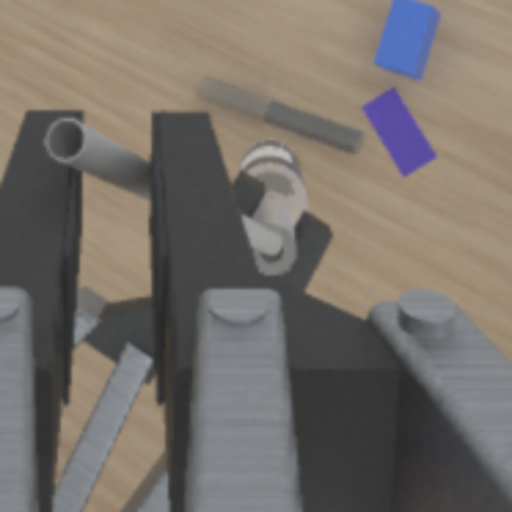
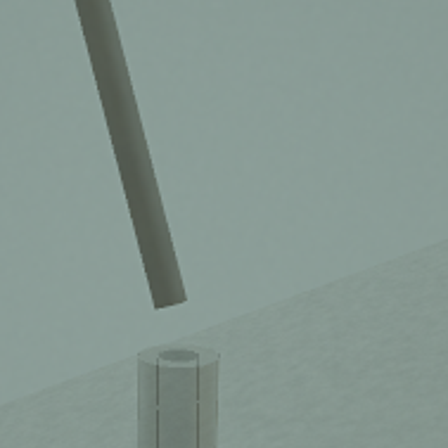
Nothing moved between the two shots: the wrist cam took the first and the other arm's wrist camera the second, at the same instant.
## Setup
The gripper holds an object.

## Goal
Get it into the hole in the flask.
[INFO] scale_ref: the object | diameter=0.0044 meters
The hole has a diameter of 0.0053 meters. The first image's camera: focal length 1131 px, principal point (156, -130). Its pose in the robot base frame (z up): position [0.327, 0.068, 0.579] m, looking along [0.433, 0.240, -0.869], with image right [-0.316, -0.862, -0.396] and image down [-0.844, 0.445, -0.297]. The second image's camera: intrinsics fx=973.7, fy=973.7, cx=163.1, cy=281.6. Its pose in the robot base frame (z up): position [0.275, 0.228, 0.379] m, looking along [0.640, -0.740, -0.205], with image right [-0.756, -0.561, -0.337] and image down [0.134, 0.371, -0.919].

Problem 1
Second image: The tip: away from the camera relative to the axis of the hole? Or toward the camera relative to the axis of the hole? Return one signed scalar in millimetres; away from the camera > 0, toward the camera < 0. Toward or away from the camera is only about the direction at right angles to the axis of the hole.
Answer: 2.0
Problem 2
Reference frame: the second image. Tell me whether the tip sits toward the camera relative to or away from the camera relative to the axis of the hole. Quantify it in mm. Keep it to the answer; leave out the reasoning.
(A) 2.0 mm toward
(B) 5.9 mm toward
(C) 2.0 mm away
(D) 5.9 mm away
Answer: C
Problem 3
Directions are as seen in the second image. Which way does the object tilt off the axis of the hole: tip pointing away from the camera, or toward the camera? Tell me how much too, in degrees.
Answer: Toward, 8 deg
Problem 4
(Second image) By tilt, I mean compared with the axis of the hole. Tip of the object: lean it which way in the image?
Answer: Left
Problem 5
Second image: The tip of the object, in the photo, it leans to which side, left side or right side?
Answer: right
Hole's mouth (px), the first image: (270, 249)
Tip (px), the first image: (271, 243)
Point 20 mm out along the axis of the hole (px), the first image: (271, 269)
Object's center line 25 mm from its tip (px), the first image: (248, 232)
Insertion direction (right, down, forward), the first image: [0.10, 0.14, 0.99]
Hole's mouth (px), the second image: (178, 355)
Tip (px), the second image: (171, 304)
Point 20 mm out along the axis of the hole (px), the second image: (181, 199)
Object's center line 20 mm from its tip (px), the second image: (131, 152)
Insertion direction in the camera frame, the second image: [-0.01, 0.98, 0.21]
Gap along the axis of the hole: 6.2 mm
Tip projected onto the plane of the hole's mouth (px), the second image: (170, 350)
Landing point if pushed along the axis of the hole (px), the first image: (271, 238)
